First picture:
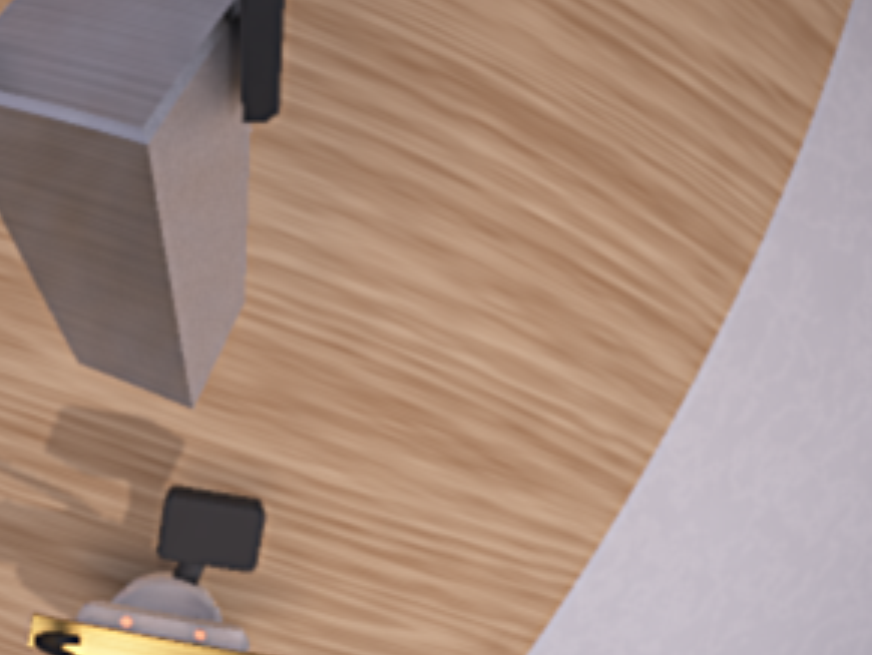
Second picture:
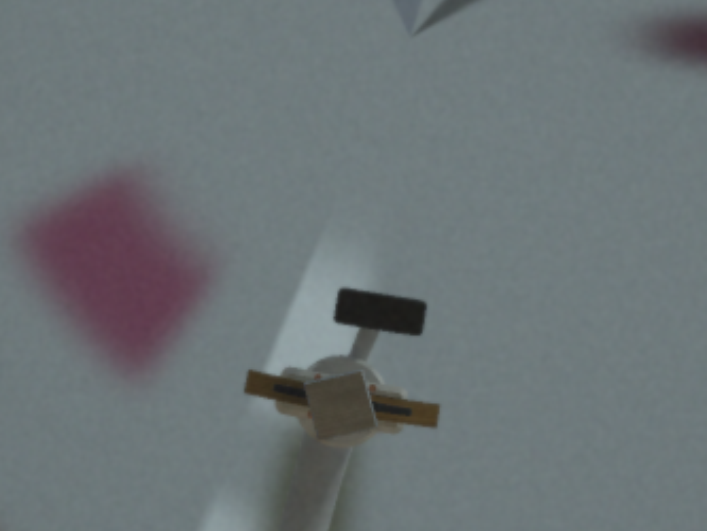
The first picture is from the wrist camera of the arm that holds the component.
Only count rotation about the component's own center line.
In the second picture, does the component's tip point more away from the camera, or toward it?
Toward
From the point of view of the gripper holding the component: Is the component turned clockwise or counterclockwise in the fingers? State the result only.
Clockwise
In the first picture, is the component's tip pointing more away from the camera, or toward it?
Away
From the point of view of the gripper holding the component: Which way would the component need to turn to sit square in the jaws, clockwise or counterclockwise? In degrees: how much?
Counterclockwise, 24°
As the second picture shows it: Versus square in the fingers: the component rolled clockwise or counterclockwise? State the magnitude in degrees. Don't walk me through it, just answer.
Counterclockwise, 24°
